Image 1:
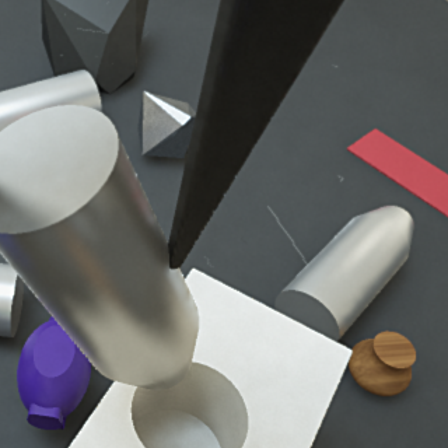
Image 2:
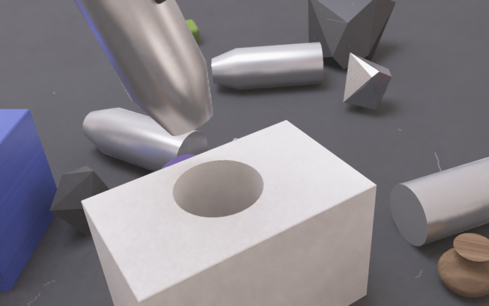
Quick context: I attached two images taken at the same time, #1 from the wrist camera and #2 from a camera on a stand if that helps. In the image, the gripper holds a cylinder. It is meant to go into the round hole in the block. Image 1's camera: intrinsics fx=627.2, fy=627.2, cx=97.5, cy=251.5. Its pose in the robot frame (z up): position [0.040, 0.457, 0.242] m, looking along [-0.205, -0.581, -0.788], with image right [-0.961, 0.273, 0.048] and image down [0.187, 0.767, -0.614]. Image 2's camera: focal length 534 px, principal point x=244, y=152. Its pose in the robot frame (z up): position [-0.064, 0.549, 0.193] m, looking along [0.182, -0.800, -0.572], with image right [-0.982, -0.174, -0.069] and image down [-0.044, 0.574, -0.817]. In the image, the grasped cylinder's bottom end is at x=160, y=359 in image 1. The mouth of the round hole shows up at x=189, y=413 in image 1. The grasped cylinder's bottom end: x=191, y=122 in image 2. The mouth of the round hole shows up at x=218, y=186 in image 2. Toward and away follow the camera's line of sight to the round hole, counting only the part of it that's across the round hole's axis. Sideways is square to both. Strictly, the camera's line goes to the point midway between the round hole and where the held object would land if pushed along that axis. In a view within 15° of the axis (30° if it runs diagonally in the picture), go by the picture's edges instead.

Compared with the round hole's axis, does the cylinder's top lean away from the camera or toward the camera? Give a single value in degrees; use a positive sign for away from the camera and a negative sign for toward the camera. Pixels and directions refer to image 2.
13
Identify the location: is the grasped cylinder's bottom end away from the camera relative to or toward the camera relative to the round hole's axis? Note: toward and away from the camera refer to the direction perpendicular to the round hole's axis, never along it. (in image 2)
away
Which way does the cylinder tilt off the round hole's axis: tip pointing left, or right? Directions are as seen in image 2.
right
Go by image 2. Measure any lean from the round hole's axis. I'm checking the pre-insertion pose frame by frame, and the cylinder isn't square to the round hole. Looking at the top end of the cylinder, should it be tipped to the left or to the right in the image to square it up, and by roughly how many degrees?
To the right, about 20°
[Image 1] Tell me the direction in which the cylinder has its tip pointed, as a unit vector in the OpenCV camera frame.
[0.35, 0.57, 0.75]
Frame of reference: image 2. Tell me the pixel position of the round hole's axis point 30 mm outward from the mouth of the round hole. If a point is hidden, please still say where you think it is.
x=210, y=121
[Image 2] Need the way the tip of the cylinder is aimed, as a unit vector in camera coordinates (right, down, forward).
[0.42, 0.82, 0.38]
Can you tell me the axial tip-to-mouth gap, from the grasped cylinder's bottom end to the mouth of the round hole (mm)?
24 mm
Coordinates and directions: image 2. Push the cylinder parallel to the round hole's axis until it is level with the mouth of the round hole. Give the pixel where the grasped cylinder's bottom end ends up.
x=199, y=172
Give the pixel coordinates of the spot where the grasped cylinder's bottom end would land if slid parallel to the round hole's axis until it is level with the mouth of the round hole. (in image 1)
x=150, y=396
